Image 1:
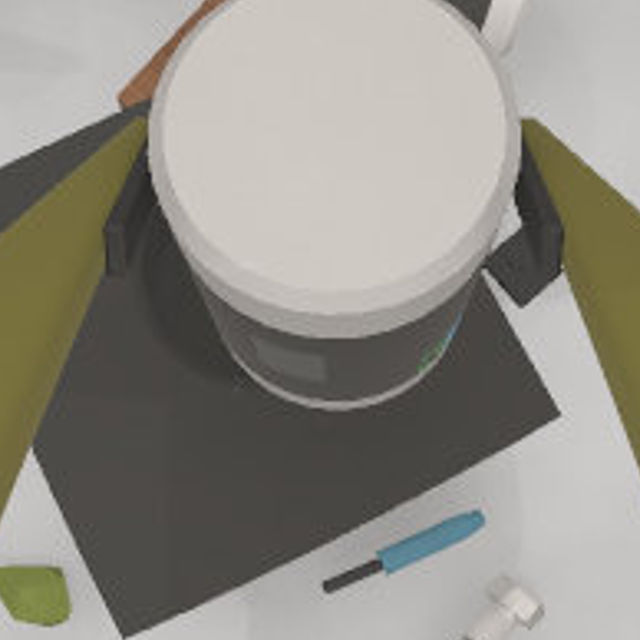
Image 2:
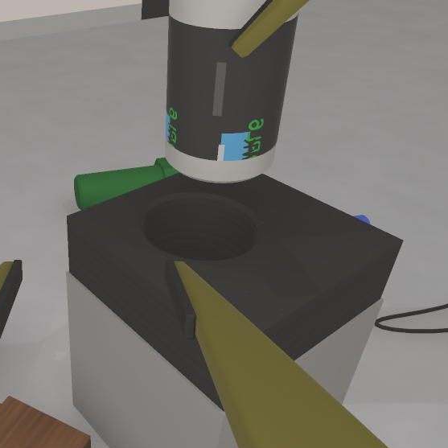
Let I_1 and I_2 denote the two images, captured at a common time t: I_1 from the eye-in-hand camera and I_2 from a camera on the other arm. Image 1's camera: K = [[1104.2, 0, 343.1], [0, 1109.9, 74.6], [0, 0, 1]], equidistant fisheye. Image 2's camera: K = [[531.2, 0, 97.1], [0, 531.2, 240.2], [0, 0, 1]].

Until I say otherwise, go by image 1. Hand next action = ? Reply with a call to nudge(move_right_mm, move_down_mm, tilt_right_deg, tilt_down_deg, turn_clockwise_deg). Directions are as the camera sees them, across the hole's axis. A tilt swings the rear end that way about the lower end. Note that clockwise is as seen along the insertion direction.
nudge(-14.2, -9.9, 2, 3, 0)
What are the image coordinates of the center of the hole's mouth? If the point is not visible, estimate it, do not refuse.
x=259, y=259
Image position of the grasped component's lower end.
x=337, y=287
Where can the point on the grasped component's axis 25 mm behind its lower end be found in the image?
x=336, y=244
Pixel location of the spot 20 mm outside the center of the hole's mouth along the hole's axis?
x=255, y=231
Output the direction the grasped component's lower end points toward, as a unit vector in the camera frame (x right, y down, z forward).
[0.00, 0.44, 0.90]
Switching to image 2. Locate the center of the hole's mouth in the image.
x=199, y=223
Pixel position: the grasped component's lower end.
x=218, y=158
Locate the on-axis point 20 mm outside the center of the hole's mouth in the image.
x=205, y=178
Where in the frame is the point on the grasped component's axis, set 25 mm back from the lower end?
x=223, y=98
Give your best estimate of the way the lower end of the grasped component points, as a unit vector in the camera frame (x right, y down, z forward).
[0.05, 0.79, 0.61]
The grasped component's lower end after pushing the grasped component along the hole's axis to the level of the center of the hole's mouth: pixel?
x=212, y=202
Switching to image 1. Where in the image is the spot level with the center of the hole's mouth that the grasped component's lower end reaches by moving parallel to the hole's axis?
x=334, y=311
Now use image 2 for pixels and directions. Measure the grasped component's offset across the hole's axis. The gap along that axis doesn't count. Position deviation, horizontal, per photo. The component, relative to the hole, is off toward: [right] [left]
Right
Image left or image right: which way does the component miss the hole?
Image right
